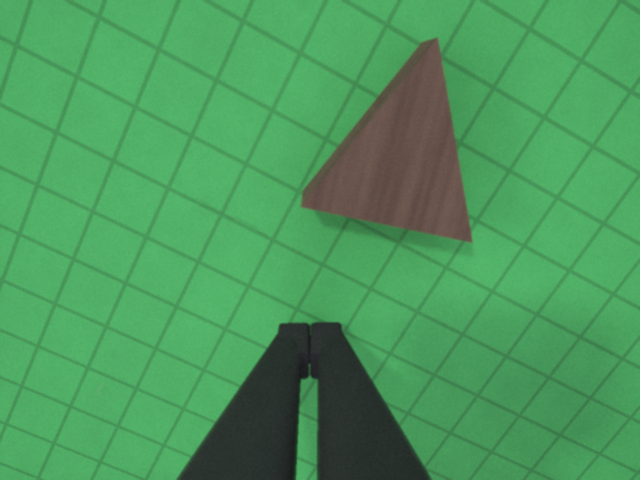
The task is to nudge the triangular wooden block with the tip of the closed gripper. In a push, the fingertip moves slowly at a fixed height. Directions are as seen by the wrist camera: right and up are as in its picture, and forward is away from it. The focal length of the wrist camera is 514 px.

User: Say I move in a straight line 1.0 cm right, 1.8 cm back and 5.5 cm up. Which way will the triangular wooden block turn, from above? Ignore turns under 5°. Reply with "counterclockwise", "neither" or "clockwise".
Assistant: clockwise

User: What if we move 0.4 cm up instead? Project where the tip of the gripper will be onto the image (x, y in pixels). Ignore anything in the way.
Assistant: [311, 319]

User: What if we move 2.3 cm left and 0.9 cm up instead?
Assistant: [228, 302]

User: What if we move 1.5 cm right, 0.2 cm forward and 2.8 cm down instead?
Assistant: [362, 431]
